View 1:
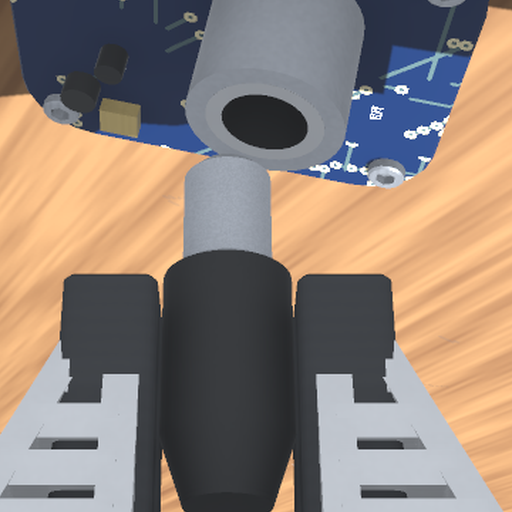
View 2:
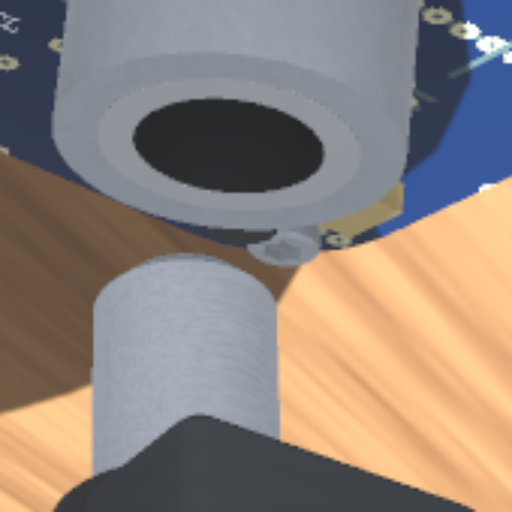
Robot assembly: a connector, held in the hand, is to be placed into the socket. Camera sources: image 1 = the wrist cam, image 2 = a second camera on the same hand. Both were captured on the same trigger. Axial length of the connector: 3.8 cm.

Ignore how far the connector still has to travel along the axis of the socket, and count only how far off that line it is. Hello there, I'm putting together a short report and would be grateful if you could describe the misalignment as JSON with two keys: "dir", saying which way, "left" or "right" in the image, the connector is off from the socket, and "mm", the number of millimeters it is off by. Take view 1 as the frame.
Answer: {"dir": "left", "mm": 3}
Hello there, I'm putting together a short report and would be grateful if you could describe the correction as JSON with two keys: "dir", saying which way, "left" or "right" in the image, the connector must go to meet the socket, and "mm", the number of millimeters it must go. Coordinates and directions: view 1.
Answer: {"dir": "right", "mm": 3}
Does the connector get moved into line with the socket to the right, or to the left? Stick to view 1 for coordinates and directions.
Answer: right
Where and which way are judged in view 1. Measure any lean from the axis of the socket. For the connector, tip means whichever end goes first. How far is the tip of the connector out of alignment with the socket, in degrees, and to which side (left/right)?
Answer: 11 degrees, left
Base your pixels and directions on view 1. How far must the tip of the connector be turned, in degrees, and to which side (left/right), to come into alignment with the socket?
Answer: 11 degrees, right
